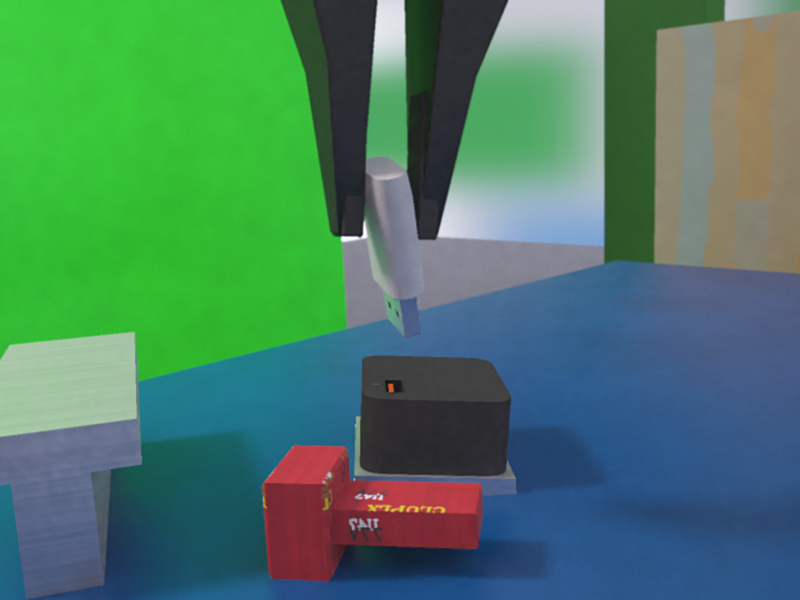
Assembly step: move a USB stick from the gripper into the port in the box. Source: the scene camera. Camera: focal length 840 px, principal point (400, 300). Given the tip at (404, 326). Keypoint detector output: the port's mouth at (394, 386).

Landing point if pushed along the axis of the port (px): (400, 417)
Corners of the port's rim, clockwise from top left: (384, 379), (401, 380), (403, 392), (386, 392)
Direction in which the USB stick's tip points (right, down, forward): [0.13, 0.87, 0.47]
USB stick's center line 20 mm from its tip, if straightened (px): (407, 248)
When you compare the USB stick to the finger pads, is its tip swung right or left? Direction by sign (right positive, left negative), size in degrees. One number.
+17
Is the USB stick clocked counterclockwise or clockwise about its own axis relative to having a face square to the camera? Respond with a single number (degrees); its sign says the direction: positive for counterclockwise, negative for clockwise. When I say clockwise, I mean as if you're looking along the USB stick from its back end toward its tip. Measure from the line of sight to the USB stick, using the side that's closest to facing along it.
+18
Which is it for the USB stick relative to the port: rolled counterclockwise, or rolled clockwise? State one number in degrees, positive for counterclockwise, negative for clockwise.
+19
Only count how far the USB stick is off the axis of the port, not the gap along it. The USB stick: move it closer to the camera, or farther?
Farther
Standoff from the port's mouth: 24 mm
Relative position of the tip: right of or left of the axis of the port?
Right
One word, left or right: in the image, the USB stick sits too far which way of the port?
right
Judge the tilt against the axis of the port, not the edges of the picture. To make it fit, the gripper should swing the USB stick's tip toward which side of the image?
Left
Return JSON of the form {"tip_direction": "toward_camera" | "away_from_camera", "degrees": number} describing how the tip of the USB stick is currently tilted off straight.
{"tip_direction": "away_from_camera", "degrees": 18}
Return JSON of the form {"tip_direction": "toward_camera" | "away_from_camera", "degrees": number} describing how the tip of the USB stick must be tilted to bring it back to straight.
{"tip_direction": "toward_camera", "degrees": 18}
